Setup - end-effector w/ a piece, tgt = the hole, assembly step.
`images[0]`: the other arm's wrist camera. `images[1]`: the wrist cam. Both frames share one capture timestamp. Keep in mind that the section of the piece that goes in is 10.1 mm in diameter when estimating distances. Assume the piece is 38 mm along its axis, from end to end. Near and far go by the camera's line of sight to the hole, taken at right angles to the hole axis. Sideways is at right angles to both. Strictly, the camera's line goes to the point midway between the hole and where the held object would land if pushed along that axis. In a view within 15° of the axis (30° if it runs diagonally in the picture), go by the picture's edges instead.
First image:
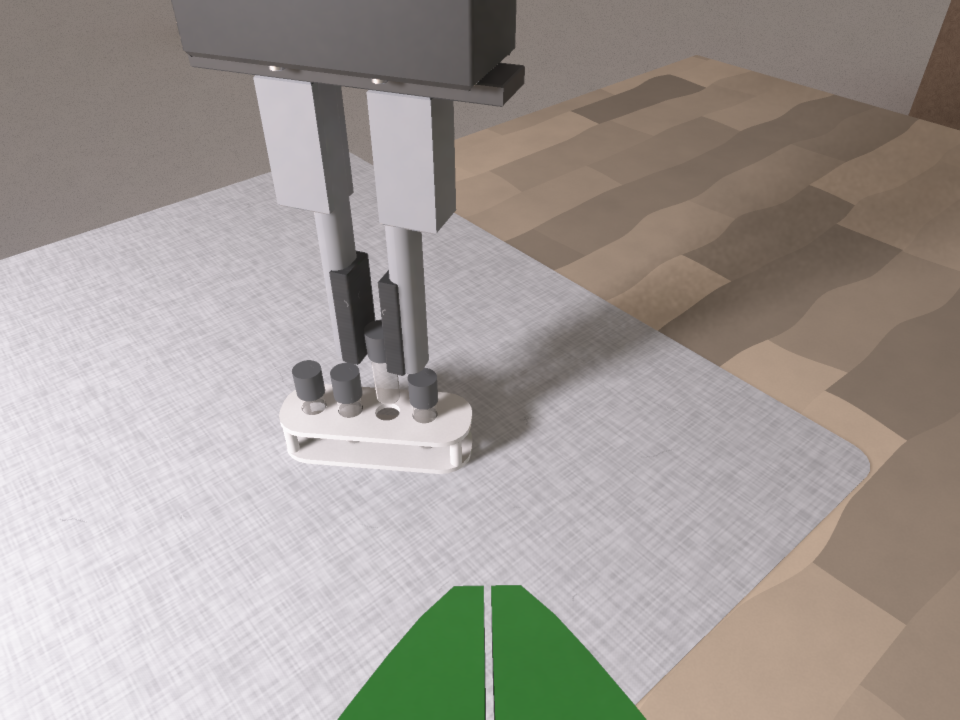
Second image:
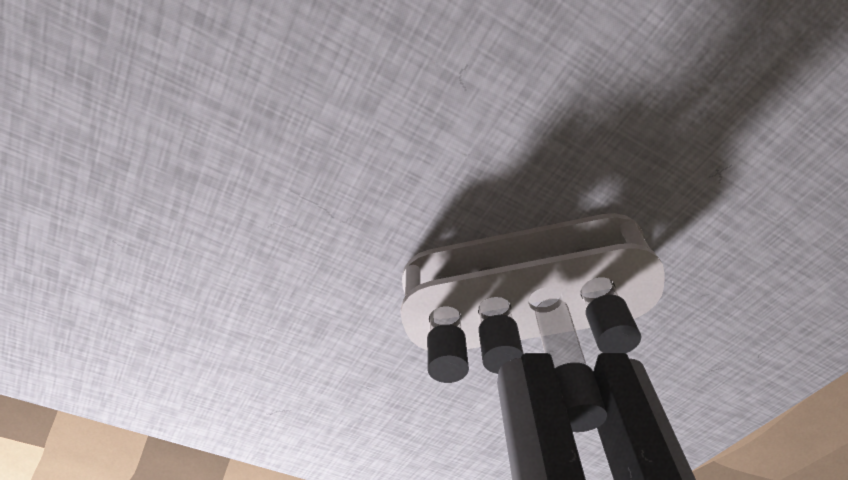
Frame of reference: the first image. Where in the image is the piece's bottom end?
[388, 397]
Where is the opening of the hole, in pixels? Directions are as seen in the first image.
[387, 411]
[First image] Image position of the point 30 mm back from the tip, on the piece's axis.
[381, 344]
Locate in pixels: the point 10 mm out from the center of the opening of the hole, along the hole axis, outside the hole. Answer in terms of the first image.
[385, 394]
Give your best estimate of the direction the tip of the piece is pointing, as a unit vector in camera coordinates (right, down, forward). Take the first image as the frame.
[0.02, 0.74, 0.67]
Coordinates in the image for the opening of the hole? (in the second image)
[545, 300]
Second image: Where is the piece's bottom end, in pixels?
[551, 308]
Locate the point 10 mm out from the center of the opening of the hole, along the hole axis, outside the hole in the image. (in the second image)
[552, 322]
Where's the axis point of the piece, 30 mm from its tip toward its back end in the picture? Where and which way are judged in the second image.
[574, 392]
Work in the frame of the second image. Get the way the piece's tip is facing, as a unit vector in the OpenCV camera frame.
[-0.01, -0.63, 0.78]
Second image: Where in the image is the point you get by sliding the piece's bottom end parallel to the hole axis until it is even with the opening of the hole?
[546, 294]
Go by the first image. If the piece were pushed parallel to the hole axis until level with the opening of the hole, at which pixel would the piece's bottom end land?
[390, 408]
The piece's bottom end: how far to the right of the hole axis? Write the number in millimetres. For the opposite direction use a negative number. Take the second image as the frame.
+0.9
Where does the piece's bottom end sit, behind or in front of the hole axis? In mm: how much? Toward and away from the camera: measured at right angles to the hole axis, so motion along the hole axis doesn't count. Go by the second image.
In front, 2.2 mm
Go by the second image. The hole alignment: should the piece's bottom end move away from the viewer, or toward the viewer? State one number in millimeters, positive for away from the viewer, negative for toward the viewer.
+2.2
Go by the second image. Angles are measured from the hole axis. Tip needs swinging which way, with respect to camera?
Away from the camera.
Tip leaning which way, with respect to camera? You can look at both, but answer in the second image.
Toward the camera.
